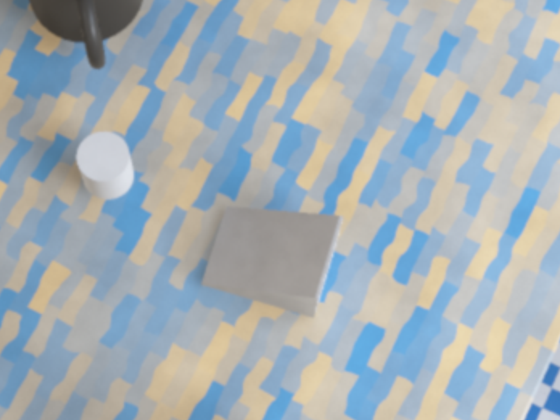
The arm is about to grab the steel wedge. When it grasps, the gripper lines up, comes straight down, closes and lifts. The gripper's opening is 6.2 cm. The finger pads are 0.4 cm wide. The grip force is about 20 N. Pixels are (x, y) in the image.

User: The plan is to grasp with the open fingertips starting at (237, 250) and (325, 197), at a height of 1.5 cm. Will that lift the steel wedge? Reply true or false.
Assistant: false
